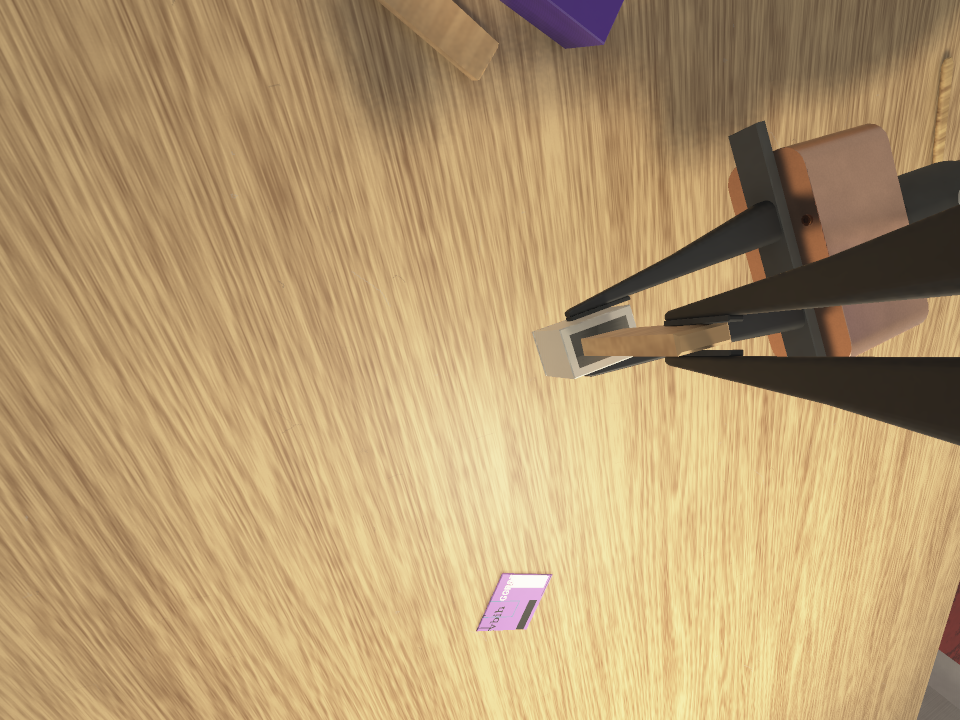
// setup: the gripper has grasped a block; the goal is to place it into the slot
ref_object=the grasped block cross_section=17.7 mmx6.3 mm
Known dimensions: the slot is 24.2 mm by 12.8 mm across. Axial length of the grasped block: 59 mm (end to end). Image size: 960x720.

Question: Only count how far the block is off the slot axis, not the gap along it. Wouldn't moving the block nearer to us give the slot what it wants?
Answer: No

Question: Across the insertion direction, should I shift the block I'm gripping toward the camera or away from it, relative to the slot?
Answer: I should shift it away from the camera.

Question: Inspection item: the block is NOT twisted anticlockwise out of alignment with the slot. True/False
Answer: True

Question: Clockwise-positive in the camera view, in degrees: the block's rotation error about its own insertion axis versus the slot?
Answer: 6°

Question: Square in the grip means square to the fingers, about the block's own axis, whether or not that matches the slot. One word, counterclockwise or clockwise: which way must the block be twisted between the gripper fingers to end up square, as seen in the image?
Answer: clockwise

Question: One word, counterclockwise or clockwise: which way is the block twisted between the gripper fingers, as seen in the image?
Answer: counterclockwise

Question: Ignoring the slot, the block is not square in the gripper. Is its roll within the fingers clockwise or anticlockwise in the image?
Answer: Anticlockwise
